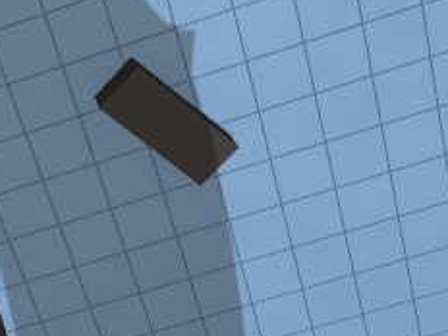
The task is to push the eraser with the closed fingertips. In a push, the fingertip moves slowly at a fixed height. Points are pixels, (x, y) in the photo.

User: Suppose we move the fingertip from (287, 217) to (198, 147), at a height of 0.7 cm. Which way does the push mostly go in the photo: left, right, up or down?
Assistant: left

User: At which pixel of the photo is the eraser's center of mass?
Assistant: (166, 121)

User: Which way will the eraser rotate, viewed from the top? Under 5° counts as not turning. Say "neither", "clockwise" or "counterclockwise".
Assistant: neither
